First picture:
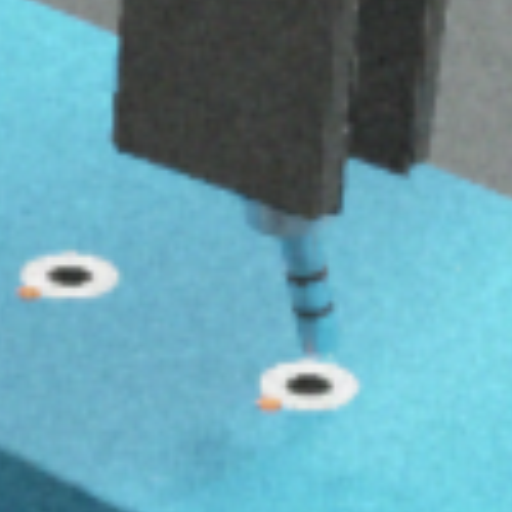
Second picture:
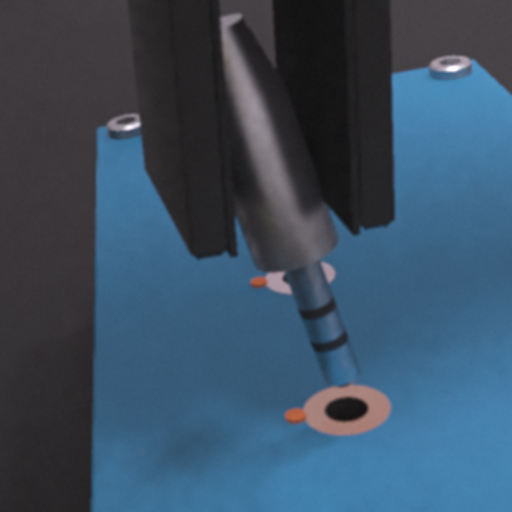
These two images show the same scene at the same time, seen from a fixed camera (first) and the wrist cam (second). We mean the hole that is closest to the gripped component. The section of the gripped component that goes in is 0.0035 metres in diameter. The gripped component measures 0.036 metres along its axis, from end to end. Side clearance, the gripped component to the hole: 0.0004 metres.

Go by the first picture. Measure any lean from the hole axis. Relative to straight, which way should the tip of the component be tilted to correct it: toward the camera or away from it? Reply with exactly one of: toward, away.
toward

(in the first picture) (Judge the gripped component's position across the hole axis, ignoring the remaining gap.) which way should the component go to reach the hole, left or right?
left

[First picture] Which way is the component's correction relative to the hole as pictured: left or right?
Left

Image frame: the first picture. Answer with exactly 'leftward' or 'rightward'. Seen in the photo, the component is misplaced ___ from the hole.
rightward

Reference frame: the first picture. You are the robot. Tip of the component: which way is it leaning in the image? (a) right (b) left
a

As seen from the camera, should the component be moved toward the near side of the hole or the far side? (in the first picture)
far
